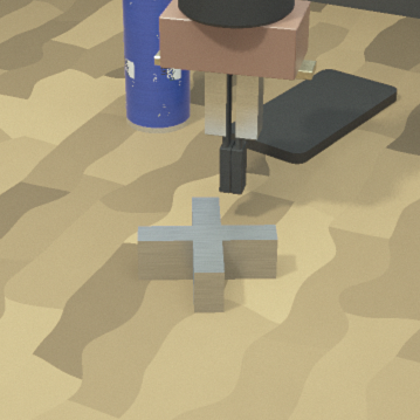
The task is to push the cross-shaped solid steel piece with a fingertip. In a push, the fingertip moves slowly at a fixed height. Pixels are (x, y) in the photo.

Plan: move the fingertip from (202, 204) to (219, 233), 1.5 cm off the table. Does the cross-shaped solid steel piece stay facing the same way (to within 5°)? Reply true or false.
false
